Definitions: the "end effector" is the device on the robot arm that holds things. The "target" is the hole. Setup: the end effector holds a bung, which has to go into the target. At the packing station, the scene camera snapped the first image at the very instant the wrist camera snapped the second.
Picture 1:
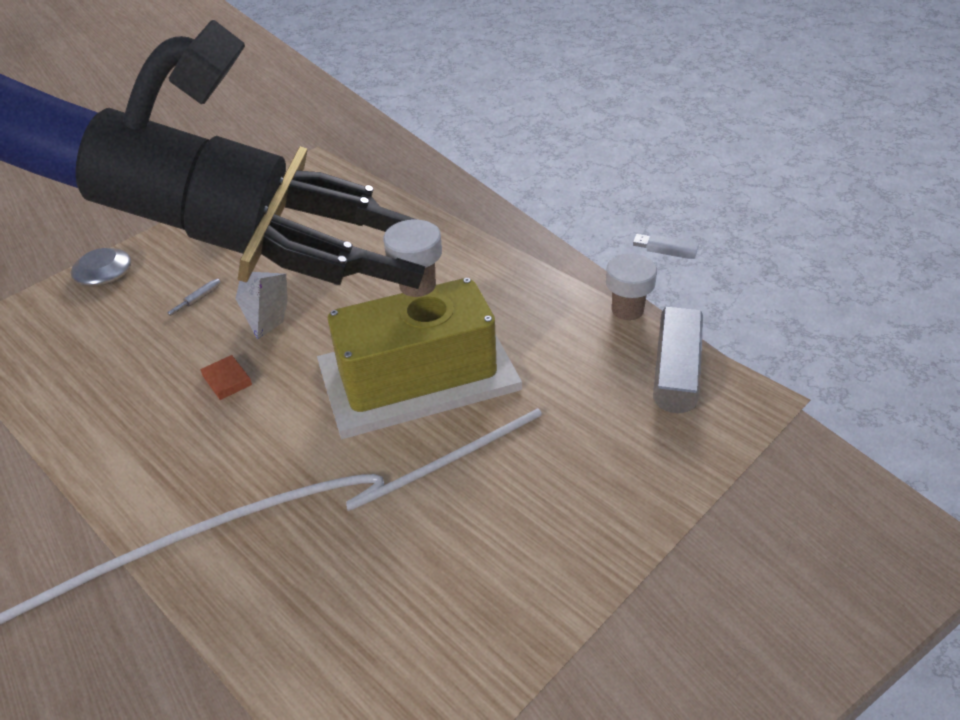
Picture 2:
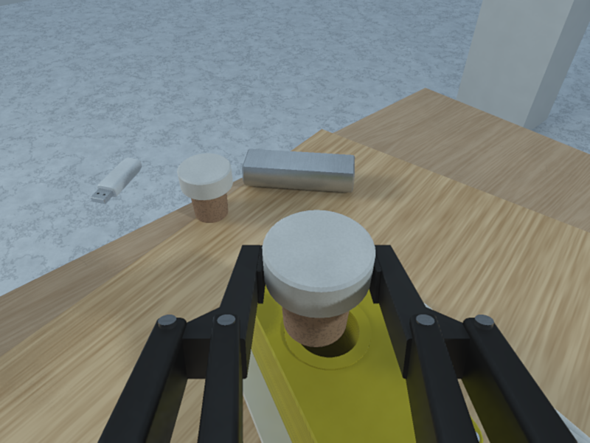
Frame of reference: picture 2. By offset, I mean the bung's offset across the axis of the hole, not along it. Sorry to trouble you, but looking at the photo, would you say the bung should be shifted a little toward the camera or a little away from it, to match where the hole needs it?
away
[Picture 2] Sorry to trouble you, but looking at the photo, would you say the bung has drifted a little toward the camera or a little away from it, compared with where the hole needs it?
toward
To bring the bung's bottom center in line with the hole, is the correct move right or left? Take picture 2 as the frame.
right
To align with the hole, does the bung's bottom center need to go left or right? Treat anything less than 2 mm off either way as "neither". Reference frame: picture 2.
right
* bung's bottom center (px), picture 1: (417,285)
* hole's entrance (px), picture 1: (426,309)
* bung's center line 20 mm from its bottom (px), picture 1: (414,261)
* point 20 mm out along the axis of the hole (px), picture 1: (424,286)
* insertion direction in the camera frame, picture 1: [0.05, 0.73, 0.68]
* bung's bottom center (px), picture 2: (314,318)
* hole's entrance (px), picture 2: (327,328)
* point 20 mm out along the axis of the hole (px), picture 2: (330,299)
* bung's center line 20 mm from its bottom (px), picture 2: (316,286)
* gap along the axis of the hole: 0.0155 m
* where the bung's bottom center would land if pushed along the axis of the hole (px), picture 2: (313,340)
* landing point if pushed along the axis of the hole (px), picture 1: (419,303)
